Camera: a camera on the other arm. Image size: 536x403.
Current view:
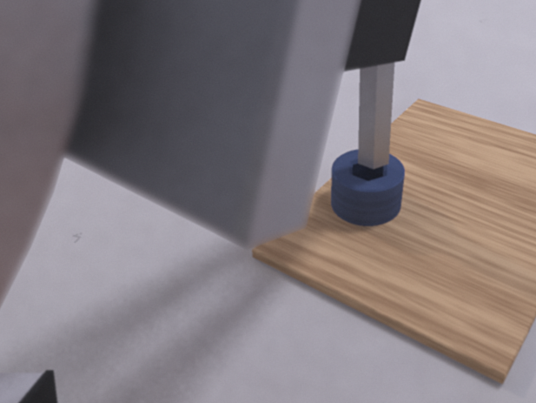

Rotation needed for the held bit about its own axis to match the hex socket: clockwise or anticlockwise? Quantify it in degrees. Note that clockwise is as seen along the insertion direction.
0.0°
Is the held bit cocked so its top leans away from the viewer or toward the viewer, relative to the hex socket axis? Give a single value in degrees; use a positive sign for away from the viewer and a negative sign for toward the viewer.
-1.9
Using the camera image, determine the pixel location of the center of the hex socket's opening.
[368, 168]
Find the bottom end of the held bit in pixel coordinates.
[373, 159]
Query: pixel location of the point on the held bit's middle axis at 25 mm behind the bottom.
[376, 77]
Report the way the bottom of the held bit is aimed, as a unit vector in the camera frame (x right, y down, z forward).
[0.03, 0.76, 0.65]
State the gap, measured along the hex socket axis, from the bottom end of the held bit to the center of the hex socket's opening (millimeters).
3.1 mm
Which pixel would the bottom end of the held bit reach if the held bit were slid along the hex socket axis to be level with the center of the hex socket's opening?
[372, 169]
